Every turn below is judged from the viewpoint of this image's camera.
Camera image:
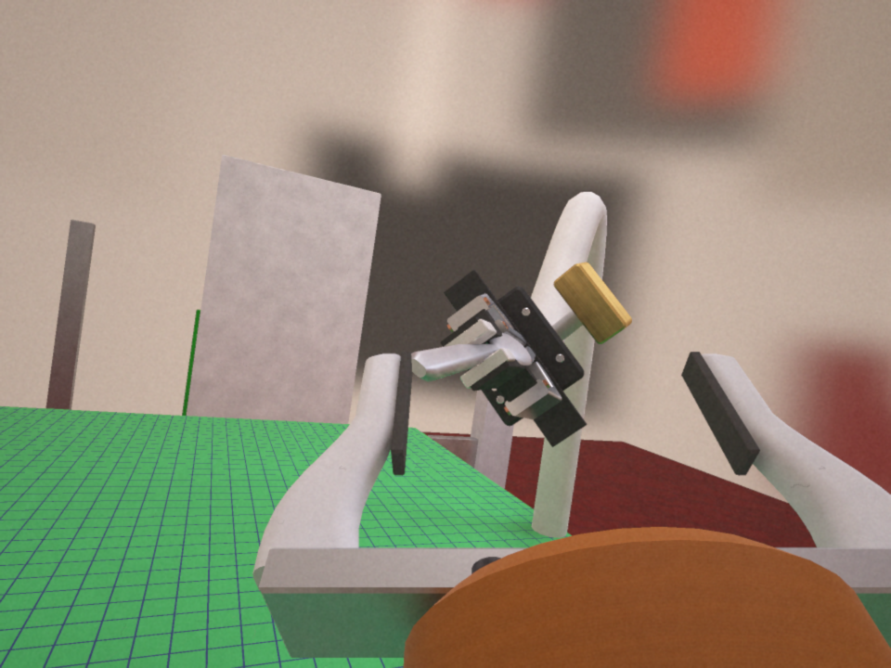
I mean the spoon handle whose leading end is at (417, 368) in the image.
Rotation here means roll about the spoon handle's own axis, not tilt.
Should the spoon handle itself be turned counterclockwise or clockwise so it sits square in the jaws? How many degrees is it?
clockwise, 16°
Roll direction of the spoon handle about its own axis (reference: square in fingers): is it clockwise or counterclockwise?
counterclockwise
